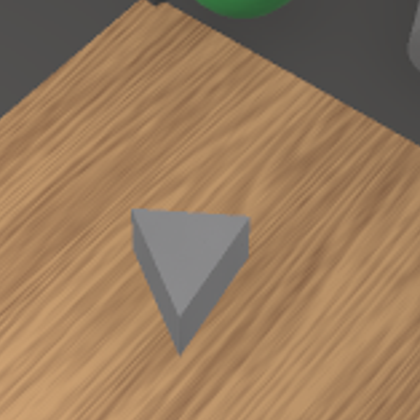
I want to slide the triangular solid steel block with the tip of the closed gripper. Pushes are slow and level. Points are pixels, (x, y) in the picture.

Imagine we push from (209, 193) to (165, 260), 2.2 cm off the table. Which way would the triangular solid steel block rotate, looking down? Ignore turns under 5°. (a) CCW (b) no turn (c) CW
a
